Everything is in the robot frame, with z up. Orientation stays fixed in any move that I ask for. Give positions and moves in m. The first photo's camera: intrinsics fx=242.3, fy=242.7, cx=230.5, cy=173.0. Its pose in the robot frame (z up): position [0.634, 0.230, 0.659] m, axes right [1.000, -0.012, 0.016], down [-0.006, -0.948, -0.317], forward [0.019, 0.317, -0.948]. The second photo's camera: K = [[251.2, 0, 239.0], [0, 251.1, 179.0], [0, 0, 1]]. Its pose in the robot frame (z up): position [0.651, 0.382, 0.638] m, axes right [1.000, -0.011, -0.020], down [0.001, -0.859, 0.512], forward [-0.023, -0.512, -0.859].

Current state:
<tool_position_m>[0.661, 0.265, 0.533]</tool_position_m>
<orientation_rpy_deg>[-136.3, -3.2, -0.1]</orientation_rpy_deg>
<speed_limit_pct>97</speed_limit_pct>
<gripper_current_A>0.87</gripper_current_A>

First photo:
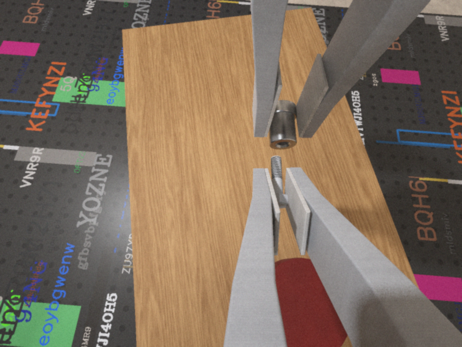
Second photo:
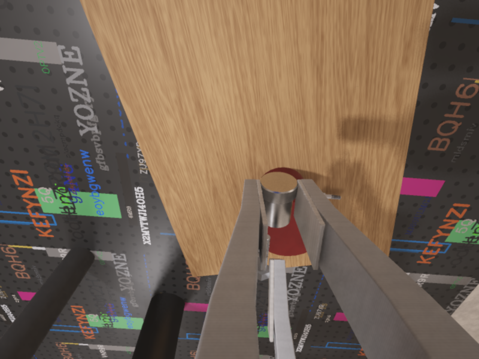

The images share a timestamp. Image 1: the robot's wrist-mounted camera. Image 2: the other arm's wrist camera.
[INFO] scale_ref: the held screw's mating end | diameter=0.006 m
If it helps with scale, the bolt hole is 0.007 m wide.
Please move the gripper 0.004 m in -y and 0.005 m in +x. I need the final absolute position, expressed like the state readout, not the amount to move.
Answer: [0.666, 0.261, 0.533]
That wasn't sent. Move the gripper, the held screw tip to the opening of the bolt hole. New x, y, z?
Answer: [0.667, 0.275, 0.529]
